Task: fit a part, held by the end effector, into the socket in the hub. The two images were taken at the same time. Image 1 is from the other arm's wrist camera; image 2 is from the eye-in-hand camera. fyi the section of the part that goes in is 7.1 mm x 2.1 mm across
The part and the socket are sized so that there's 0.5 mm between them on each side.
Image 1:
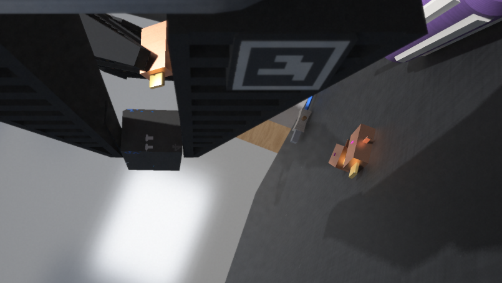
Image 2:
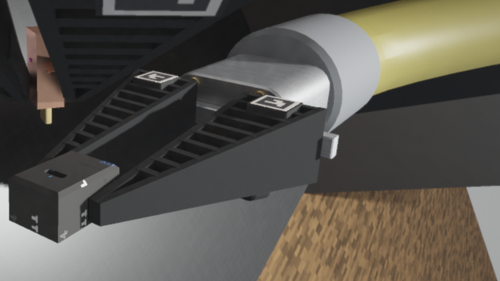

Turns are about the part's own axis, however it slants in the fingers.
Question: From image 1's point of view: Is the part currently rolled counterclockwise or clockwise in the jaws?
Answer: clockwise
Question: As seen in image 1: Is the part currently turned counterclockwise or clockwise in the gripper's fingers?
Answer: clockwise
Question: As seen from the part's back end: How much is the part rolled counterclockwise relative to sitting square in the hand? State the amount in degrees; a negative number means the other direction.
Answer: 20
